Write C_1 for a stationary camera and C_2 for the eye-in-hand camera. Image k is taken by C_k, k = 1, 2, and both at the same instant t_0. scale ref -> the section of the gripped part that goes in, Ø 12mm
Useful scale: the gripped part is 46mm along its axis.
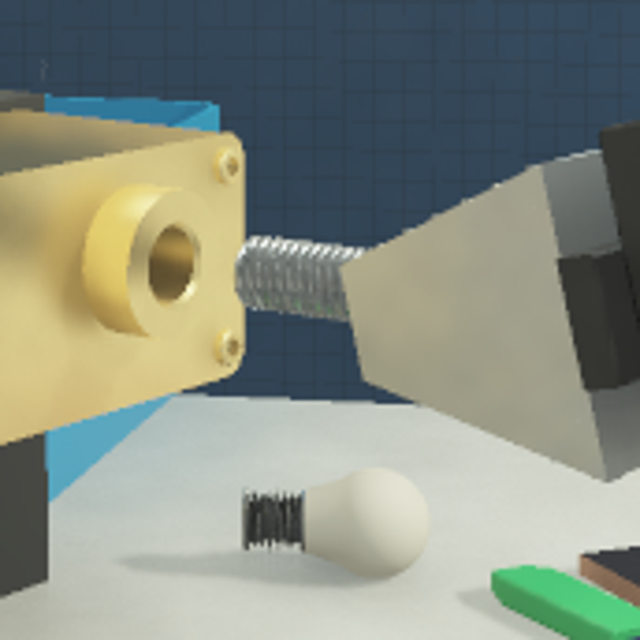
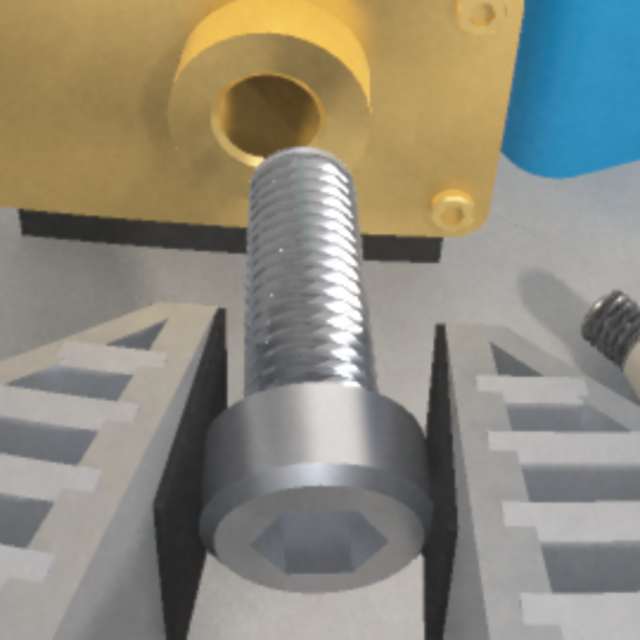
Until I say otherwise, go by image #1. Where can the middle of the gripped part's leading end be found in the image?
(251, 271)
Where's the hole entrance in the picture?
(175, 265)
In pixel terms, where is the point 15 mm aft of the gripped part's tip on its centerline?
(330, 282)
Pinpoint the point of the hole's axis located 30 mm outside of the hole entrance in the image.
(325, 289)
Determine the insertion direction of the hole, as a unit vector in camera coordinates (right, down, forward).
[-0.75, -0.05, 0.66]
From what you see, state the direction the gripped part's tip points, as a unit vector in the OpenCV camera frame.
[-0.79, -0.05, 0.61]
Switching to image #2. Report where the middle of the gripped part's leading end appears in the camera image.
(301, 186)
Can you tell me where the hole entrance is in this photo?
(268, 122)
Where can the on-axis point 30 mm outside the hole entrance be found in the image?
(248, 293)
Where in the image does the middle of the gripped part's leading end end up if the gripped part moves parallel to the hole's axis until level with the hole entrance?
(306, 125)
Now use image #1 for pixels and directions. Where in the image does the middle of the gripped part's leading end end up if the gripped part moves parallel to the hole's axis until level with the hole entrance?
(192, 262)
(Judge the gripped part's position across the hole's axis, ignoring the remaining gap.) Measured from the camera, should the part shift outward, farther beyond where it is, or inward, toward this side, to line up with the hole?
Inward
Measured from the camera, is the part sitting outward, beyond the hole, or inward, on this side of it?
Outward
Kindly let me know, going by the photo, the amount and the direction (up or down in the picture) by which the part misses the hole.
Up, 1.0 mm
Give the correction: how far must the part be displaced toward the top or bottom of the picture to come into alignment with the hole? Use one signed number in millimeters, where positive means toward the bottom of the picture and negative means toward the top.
+1.0 mm
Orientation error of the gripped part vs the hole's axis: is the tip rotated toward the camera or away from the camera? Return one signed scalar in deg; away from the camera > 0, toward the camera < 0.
-3
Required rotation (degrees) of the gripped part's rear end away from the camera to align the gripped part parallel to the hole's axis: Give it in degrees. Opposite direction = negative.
-3
